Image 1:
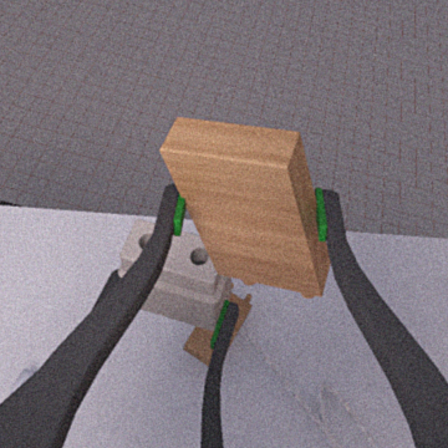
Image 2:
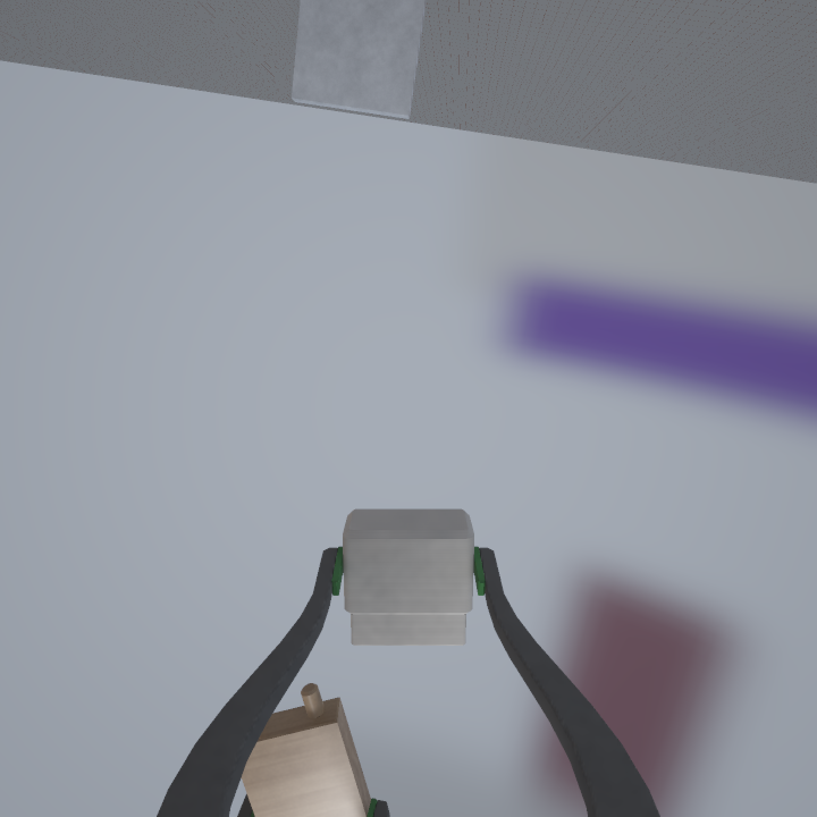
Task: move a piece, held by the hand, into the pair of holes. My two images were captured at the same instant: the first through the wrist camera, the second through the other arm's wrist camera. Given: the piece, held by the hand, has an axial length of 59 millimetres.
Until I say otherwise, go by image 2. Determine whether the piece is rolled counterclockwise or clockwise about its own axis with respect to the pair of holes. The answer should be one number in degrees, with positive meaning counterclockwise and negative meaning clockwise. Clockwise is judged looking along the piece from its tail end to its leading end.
-3
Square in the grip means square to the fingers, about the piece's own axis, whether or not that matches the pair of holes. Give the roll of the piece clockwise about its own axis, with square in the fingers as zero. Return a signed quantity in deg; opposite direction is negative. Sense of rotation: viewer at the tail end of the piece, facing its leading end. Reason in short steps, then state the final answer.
Across its leading end, its midline runs from [239, 704] to [317, 685]
Square in the fingers, that would run from [243, 695] to [313, 694]
So it's rolled about 17° clockwise
Answer: 17
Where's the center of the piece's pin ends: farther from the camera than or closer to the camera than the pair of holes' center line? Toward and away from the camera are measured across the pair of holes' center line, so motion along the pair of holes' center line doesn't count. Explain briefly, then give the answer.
Image 2: leading end at [278, 695], pair of holes at [408, 631]
Image 1: leading end at [279, 284], pair of holes at [173, 249]
Let g be the gap along the axis, d the offset away from image 2's camera, and s the offset to the right in image 2
s ≈ -34.2 mm
In image 2 it looks 15.3 mm out along the axis: 0.83 g - 0.55 d - 0.07 s = 15.3
In image 1 it looks -13.6 mm out along the axis: 0.47 g + 0.72 d + 0.51 s = -13.6
Solving: g = 13.3 mm, d = -3.4 mm
Answer: Closer
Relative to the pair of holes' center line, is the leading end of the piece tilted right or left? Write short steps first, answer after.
Leading end at [278, 695]
30 mm back along its center line: [309, 790]
If it were straight, that would be at [283, 792]
The difference has a component of 26.4 px right
At about 3.81 px/mm, that's 26.4 / 3.81 = 6.9 mm
Its tail end leans asin(6.9 / 30) = 13° that way, so its leading end points left
Answer: Left
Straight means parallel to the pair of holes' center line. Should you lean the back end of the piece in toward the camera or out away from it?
away
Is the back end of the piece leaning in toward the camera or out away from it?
toward
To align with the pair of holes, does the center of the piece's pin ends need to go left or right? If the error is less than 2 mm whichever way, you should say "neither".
Right
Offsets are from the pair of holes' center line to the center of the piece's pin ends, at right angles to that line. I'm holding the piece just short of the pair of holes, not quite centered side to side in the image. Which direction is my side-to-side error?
Leftward.
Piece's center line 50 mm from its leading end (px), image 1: [237, 167]
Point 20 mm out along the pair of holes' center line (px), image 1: [168, 212]
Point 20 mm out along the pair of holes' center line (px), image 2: [408, 696]
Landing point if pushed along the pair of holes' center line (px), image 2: [275, 649]
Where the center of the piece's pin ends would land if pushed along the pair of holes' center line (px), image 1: [276, 306]
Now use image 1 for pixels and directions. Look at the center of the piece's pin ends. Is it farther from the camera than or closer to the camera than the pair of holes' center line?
Closer
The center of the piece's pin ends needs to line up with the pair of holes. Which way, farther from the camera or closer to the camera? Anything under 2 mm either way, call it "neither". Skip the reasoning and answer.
Farther
